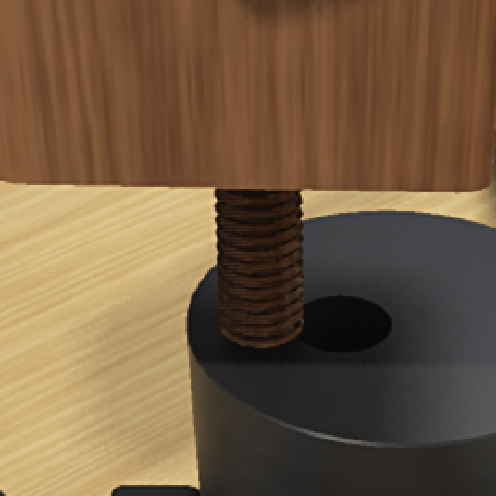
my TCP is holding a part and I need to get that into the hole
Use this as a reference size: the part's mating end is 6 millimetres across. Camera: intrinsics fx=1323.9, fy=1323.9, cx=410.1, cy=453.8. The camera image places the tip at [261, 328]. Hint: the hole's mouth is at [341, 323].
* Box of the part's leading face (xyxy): [220, 308, 302, 348]
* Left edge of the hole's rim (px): [290, 323]
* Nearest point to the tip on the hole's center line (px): [341, 314]
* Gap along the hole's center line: 0.8 mm
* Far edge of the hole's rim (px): [339, 295]
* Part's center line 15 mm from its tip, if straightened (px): [254, 133]
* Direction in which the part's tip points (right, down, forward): [-0.04, 0.82, 0.57]

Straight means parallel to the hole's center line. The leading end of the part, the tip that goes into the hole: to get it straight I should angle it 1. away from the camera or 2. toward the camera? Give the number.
1

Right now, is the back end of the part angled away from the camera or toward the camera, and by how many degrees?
Away from the camera, 4.8 degrees
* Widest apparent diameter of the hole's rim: 101 px
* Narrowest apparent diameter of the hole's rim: 57 px
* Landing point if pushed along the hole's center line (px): [262, 337]

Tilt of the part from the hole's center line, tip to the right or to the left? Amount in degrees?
Left, 0.4°

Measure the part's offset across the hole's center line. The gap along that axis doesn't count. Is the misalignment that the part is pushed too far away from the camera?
No

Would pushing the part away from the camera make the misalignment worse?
No
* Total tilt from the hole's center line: 4.8°
